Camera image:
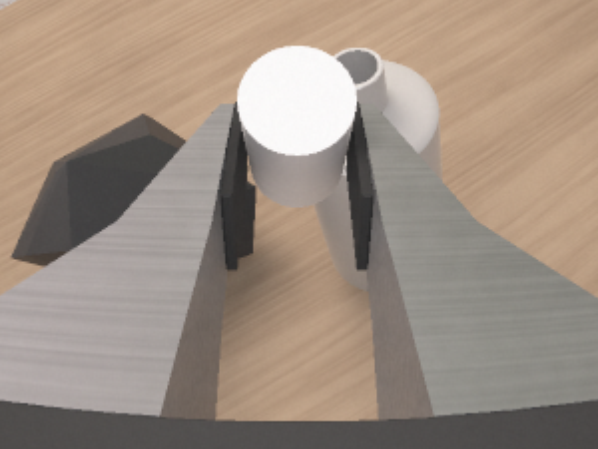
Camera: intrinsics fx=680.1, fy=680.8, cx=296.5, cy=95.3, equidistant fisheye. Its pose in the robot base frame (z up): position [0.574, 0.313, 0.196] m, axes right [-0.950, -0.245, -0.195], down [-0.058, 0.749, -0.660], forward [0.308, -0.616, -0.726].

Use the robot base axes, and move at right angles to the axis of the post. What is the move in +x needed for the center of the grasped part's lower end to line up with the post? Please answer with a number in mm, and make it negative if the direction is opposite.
-1.4
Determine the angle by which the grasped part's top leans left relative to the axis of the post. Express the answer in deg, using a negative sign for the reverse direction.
-8
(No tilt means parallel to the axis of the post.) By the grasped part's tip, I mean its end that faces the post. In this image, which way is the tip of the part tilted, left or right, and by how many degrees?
Left, 8 degrees
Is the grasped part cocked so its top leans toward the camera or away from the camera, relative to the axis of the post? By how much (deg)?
Toward, 20°
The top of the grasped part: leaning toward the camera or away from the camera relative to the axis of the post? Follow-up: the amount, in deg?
Toward, 20°
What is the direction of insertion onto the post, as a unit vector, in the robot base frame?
[0.00, 0.00, -1.00]
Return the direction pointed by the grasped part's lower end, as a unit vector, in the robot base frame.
[0.26, -0.26, -0.93]
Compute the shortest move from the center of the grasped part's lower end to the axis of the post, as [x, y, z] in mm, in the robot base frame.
[-1.4, -40.9, 0.0]
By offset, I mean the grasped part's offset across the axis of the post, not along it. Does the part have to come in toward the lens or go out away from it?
out
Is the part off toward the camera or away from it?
toward
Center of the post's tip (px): (354, 67)
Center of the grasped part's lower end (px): (297, 162)
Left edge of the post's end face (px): (326, 74)
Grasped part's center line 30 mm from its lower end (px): (297, 102)
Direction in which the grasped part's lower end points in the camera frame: [0.00, 0.41, 0.91]
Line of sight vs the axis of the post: 45°
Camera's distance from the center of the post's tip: 17.1 cm
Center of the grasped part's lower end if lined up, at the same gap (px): (345, 21)
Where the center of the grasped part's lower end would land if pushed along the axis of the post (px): (310, 204)
